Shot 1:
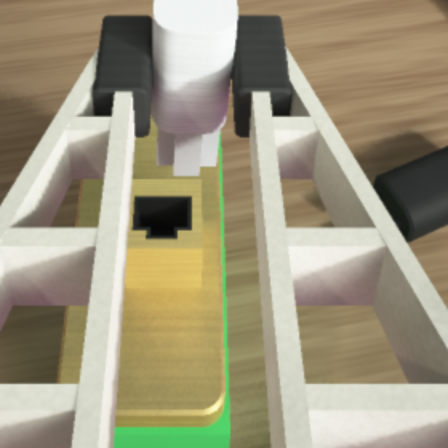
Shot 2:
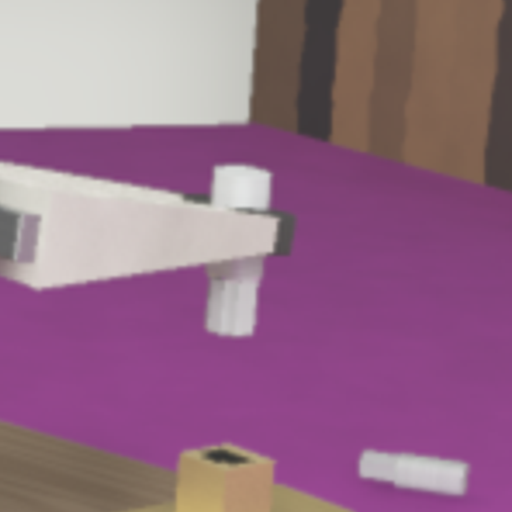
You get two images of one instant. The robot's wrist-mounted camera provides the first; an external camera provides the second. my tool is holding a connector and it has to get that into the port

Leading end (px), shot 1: (186, 151)
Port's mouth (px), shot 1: (162, 212)
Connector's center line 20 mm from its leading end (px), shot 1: (190, 90)
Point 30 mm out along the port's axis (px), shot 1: (159, 139)
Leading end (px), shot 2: (228, 329)
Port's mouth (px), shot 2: (226, 456)
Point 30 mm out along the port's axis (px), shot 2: (234, 351)
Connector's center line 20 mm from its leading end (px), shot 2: (235, 257)
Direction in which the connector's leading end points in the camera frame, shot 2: [-0.08, 0.96, 0.28]
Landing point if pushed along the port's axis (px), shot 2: (218, 466)
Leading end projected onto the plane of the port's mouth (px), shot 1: (187, 246)
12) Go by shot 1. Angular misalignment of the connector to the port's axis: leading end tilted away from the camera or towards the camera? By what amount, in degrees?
1° away
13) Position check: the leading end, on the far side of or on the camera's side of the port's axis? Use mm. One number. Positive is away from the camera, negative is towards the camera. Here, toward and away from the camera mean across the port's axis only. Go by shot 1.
-8.8
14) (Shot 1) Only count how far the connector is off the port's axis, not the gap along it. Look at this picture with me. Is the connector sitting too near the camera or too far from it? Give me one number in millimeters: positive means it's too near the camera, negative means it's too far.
+8.8 mm
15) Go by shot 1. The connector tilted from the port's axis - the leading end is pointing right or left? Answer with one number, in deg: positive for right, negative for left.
-2
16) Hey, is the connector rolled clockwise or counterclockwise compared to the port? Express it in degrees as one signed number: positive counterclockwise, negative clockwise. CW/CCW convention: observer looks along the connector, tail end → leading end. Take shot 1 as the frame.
0
